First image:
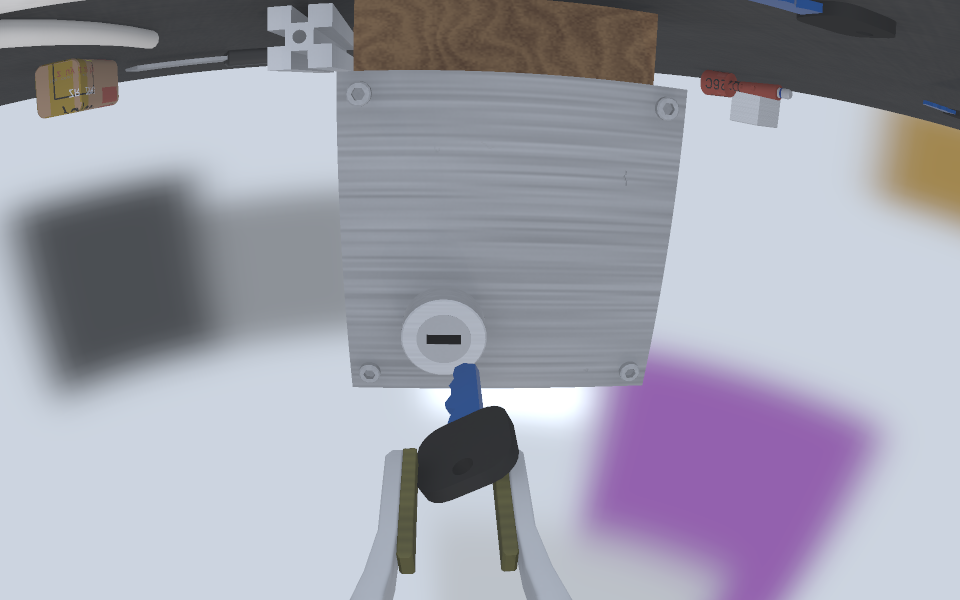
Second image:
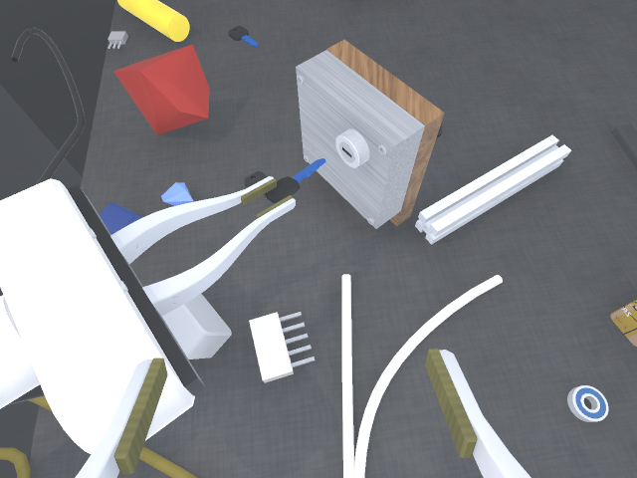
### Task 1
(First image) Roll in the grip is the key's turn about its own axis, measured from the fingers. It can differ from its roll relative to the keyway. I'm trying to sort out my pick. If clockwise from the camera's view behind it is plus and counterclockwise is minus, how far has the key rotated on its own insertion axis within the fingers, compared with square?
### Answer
-27°
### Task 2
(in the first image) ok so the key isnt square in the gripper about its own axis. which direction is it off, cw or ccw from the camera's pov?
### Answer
ccw
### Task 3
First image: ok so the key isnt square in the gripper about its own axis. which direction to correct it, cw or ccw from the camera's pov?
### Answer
cw
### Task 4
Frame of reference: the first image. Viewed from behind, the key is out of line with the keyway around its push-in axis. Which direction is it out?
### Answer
Counterclockwise
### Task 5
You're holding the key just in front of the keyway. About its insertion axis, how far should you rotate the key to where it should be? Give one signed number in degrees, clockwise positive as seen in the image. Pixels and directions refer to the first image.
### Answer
+29°
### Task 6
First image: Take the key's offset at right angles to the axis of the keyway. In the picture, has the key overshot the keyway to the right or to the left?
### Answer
It has overshot to the right.
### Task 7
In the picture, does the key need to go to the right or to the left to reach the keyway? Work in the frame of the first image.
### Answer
It needs to go to the left.
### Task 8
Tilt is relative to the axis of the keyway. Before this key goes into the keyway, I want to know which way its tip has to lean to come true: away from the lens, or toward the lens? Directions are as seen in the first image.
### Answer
Toward the lens
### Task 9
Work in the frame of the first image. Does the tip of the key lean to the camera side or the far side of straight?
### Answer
It leans to the far side, by 3°.
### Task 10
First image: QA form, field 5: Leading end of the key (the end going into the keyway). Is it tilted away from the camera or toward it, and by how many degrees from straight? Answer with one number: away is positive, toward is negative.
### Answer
3°
